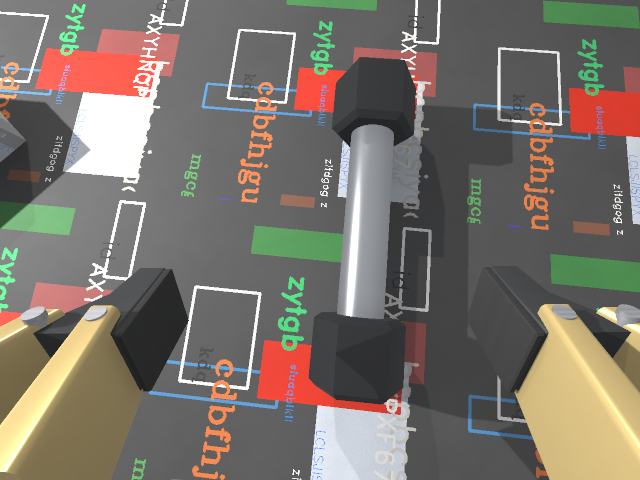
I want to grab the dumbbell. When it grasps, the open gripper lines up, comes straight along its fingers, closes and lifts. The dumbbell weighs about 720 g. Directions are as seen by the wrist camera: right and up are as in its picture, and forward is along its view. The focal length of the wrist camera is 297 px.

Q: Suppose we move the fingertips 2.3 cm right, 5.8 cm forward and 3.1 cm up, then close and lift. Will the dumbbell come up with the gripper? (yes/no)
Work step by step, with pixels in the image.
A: Open fingertips: (277, 214) and (459, 212)
Their height above the table: 2.8 cm
Way in: clear.
The fingers overlap it by 1.4 cm from their tips.
Width at the pads: 2.3 cm
Once gripped, the pads press on it about 10° from head-on.
Weight: about 720 g
Center of mass: (366, 221)
The pads can hold that.
Answer: yes

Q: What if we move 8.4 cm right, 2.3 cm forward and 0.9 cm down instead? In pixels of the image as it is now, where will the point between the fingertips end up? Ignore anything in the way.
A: (533, 306)

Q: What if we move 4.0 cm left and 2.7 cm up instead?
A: (202, 210)

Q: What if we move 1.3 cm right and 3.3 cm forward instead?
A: (353, 280)

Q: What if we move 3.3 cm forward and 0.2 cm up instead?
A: (324, 276)

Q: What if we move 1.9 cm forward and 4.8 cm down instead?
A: (325, 408)

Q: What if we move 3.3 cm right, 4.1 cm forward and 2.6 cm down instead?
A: (395, 333)
